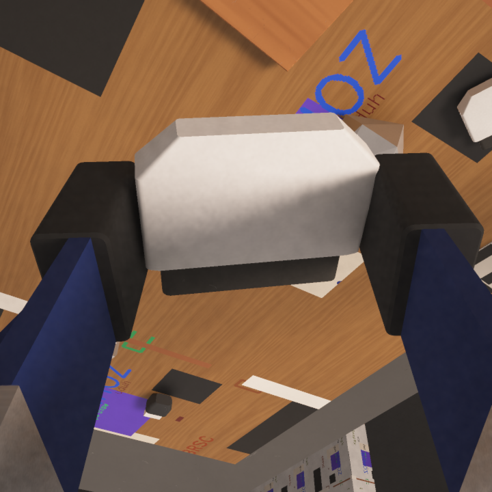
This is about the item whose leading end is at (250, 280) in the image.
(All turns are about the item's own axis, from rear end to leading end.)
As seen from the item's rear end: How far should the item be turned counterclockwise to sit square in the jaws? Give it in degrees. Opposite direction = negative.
-9
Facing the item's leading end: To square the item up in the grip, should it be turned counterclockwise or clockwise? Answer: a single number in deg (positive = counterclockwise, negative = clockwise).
9
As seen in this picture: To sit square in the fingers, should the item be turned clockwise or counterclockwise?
clockwise
